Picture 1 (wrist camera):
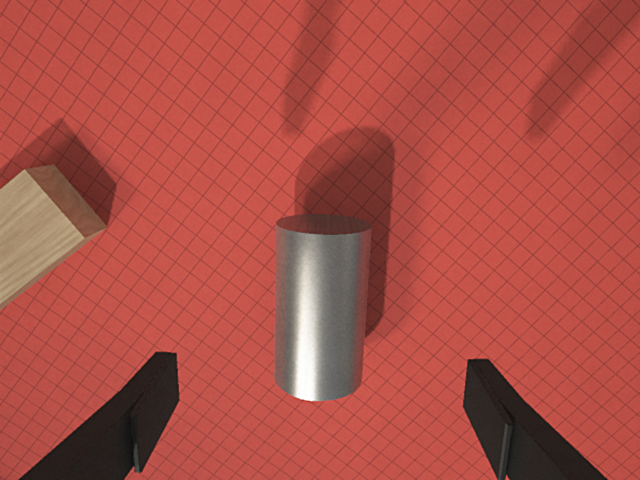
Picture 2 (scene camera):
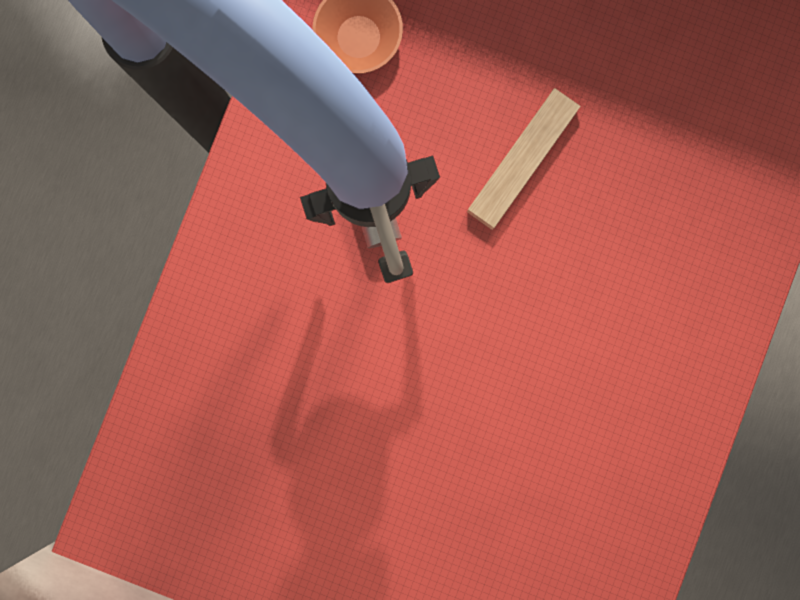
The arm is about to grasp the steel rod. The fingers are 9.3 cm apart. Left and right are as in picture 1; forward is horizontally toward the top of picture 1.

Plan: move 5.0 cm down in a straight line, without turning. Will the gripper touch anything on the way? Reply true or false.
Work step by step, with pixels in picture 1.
Path of the gripper's tip: [321, 379] to [322, 317]
Height above the table: 8.5 cm to 3.5 cm
Nothing is in the way.
Answer: false
